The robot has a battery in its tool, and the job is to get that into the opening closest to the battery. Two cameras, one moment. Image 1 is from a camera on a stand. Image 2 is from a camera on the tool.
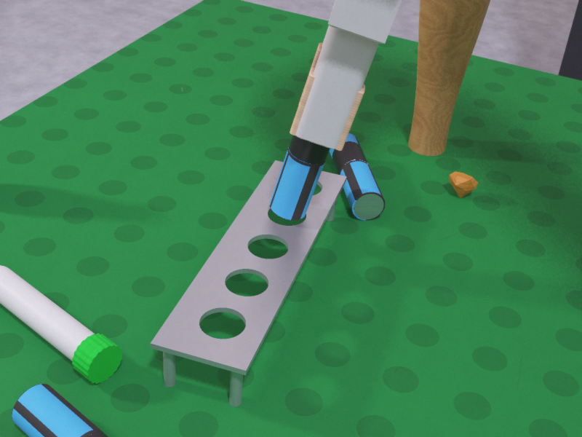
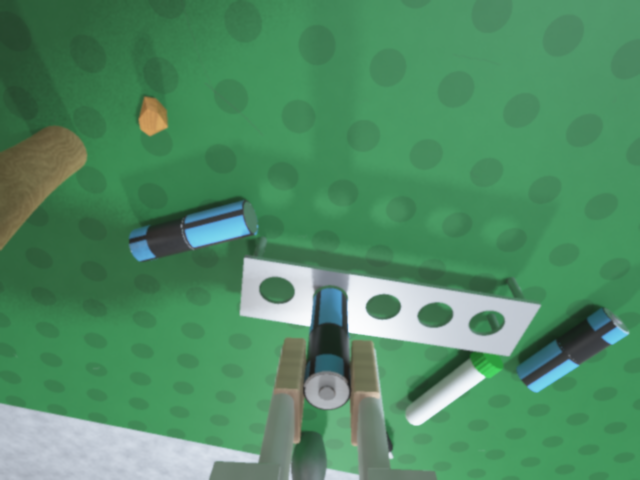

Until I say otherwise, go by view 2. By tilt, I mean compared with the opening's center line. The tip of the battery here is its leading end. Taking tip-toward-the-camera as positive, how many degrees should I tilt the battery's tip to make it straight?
12 degrees
